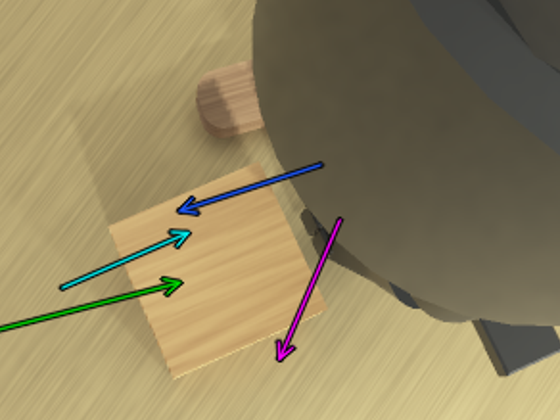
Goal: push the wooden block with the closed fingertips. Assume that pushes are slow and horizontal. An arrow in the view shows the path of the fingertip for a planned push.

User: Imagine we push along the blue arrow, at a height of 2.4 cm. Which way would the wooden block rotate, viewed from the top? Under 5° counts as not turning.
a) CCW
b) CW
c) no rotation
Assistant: a
